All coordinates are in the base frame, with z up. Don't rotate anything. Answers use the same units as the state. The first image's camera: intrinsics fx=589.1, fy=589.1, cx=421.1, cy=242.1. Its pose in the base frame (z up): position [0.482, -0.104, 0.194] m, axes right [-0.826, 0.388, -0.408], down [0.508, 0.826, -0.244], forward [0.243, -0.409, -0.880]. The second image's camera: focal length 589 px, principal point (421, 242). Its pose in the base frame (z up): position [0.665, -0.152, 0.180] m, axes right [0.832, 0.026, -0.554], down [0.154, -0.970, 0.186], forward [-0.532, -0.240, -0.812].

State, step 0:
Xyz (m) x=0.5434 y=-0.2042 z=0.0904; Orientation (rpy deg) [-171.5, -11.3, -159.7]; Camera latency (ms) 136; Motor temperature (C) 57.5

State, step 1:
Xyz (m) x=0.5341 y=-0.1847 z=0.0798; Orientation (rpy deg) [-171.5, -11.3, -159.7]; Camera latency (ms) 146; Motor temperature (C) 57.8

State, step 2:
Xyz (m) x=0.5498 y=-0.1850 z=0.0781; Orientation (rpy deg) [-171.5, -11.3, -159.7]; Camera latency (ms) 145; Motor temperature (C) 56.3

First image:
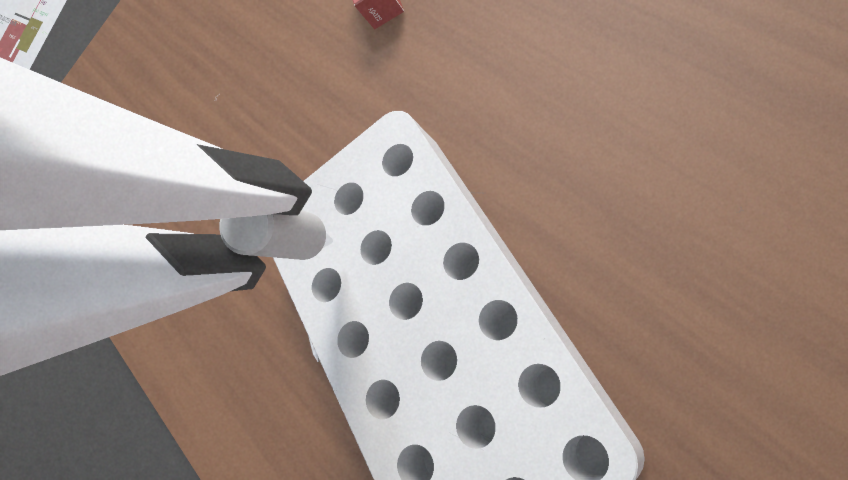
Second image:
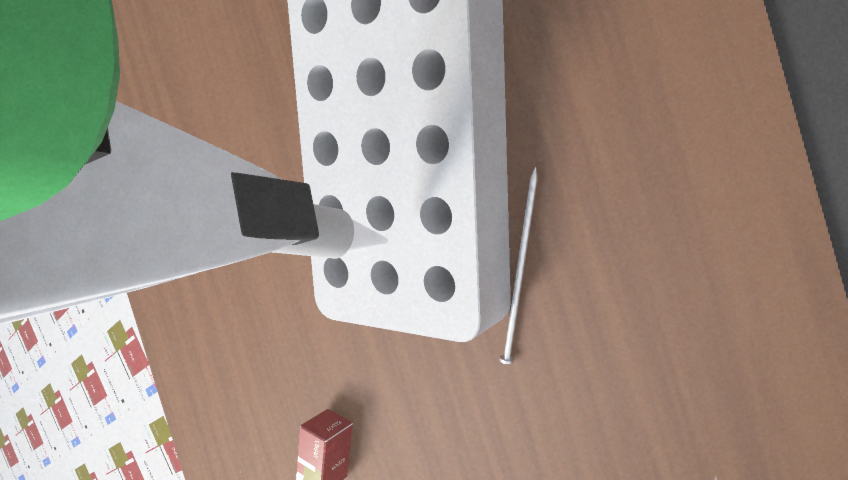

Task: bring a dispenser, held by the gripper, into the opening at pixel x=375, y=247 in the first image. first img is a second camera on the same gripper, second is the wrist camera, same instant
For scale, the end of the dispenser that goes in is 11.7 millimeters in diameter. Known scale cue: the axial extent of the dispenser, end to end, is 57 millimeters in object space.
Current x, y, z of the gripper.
x=0.5498 y=-0.1850 z=0.0781

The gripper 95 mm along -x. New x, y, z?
x=0.4548 y=-0.1850 z=0.0781
